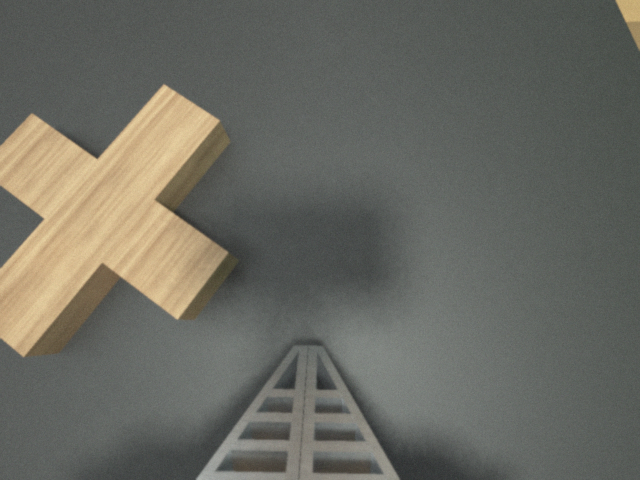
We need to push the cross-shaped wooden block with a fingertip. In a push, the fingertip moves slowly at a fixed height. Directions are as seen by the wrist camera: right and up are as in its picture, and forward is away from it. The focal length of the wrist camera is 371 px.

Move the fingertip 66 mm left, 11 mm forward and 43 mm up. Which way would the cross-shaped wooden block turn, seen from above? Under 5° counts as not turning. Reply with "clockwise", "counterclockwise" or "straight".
straight

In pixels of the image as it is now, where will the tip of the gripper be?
(118, 222)
